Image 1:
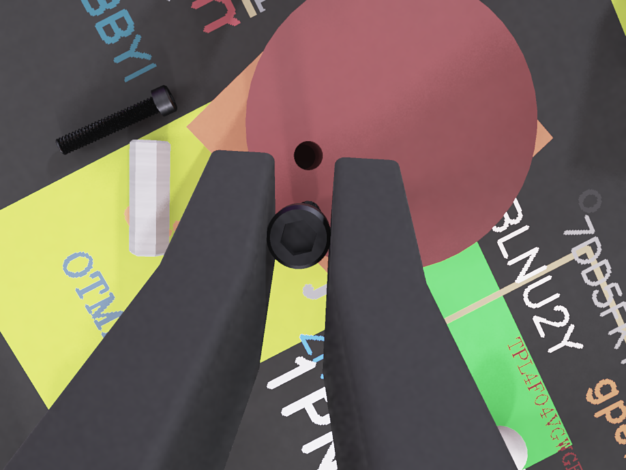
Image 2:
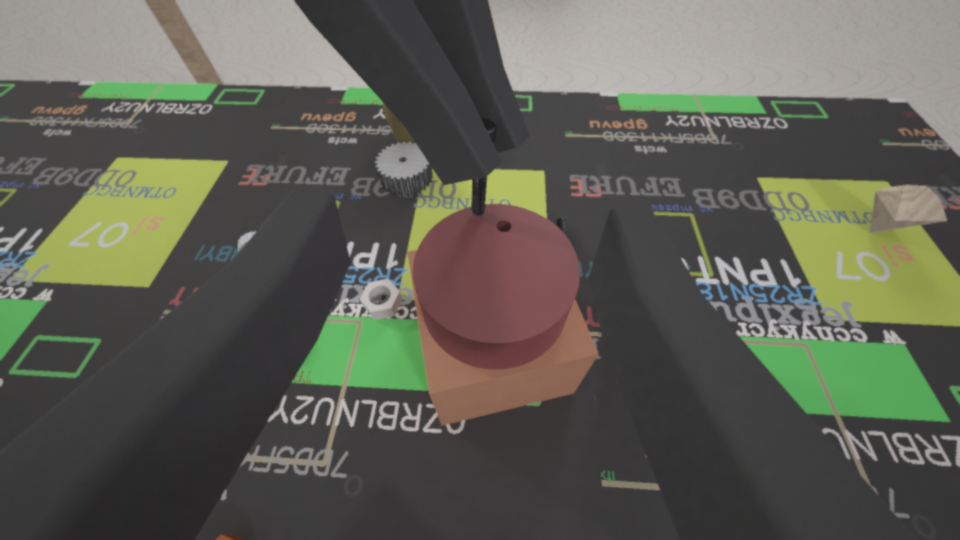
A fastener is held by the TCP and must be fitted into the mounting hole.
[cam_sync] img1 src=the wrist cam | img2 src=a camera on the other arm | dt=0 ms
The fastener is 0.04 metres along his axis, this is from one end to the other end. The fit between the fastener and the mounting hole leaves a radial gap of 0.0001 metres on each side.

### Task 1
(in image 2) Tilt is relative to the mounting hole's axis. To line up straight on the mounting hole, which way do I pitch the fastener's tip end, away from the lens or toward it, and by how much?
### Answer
Away from the lens, 4°
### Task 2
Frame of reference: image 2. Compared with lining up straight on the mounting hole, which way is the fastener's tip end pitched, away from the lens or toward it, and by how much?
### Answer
Toward the lens, 4°
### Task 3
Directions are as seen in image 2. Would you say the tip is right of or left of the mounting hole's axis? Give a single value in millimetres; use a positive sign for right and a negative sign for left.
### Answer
-10.8
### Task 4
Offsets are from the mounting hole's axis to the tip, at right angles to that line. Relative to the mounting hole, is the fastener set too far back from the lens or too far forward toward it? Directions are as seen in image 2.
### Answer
Too far back from the lens, 6.1 mm.
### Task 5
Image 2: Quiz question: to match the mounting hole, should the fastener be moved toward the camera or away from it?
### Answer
Toward it
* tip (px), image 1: (307, 214)
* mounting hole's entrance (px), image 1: (308, 155)
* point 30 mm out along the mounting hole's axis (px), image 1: (318, 153)
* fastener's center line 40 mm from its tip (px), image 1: (298, 237)
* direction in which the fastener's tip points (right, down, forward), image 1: [0.02, -0.12, 0.99]
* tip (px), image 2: (477, 211)
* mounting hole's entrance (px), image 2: (503, 226)
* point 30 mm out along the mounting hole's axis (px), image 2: (507, 170)
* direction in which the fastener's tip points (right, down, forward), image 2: [-0.04, 0.64, 0.77]
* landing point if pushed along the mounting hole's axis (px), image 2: (478, 214)
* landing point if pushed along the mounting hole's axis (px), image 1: (307, 213)
